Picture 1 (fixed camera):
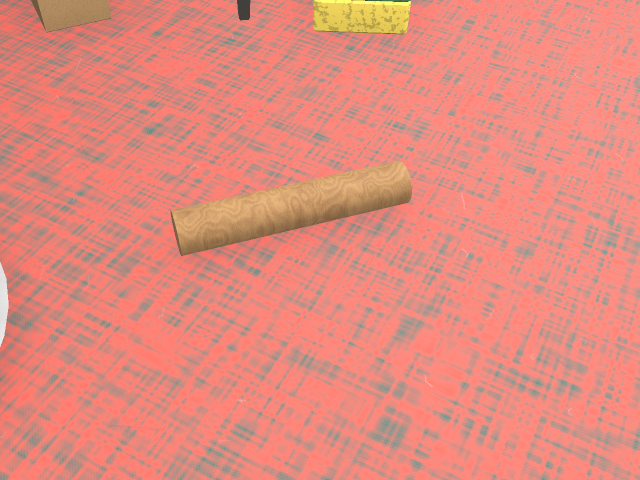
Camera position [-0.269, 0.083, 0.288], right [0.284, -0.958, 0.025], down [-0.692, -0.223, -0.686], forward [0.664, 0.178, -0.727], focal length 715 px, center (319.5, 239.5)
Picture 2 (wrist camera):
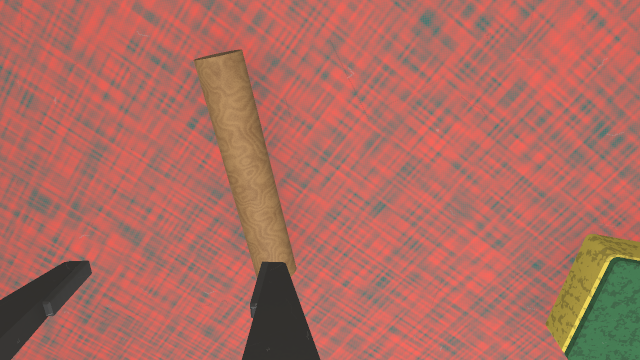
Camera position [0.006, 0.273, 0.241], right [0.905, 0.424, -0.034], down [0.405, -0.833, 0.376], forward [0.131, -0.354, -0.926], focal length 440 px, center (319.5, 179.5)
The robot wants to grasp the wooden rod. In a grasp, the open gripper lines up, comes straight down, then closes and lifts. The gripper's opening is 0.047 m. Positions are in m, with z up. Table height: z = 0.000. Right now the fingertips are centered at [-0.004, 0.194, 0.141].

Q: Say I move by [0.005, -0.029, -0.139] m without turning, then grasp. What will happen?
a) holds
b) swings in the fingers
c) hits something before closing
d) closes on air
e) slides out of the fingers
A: a

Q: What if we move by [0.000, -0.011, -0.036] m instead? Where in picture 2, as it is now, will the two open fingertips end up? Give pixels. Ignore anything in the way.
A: [135, 234] and [266, 234]
